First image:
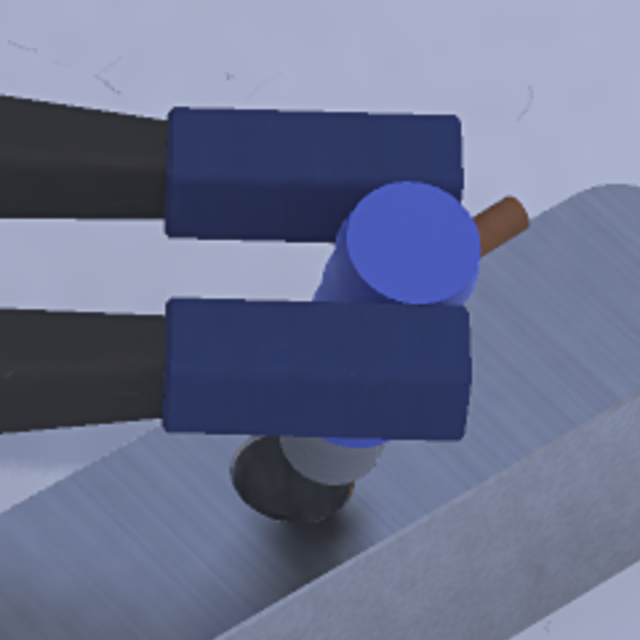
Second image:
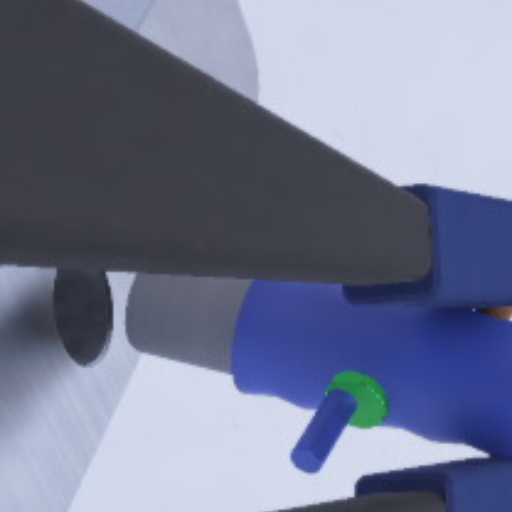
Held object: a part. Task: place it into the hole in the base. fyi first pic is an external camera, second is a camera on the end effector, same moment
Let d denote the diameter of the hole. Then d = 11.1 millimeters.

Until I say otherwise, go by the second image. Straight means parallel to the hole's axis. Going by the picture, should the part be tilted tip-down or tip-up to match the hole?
tip-down
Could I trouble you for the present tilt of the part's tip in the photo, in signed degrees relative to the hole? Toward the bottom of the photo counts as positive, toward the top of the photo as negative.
-17°
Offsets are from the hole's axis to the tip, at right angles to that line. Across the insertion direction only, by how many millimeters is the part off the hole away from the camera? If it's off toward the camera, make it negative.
+3 mm
